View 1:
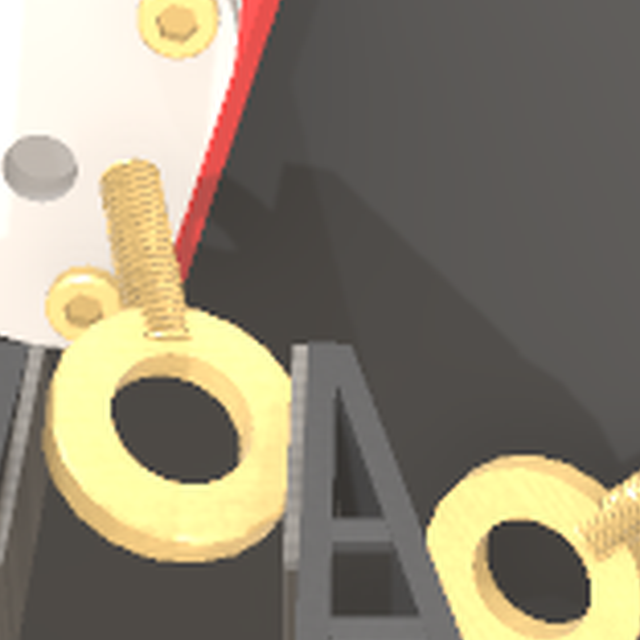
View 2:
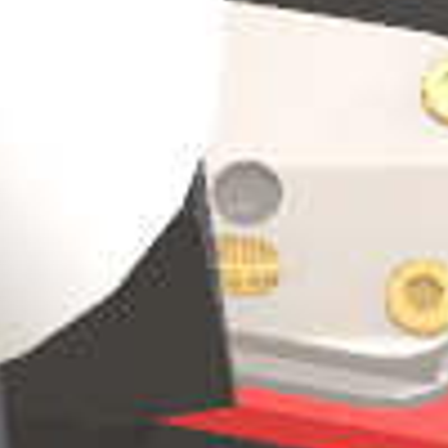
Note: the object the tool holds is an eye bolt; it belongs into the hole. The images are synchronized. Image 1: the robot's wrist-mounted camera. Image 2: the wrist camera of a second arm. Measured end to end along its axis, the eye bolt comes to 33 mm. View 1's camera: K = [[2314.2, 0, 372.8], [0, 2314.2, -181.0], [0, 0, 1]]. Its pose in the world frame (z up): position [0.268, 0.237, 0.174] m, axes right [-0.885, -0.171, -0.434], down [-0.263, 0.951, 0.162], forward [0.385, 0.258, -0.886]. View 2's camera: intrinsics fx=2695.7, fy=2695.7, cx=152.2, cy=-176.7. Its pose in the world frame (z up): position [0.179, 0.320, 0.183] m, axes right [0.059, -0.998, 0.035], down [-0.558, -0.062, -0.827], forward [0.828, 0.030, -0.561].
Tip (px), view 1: (128, 175)
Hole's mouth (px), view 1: (39, 168)
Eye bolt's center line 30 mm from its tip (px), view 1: (193, 513)
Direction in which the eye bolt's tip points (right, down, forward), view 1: [-0.22, -0.71, 0.67]
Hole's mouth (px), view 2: (246, 192)
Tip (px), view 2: (256, 267)
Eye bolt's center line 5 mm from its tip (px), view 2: (230, 265)
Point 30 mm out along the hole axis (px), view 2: (232, 50)
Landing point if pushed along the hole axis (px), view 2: (257, 272)
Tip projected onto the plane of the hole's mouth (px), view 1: (130, 168)
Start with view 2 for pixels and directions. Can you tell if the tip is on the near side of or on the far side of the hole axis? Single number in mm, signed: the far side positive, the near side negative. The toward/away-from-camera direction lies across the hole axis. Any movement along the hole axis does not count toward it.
-7
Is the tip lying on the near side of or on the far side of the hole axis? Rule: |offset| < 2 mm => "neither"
Near side
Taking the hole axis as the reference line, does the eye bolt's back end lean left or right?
Left
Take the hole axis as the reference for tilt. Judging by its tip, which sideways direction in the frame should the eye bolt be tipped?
Left
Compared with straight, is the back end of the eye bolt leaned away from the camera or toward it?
Toward the camera
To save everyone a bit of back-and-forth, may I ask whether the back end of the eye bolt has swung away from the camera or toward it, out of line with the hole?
Toward
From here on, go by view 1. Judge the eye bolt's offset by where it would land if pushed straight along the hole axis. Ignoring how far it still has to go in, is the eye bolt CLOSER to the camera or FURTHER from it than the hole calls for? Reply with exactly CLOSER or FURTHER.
CLOSER
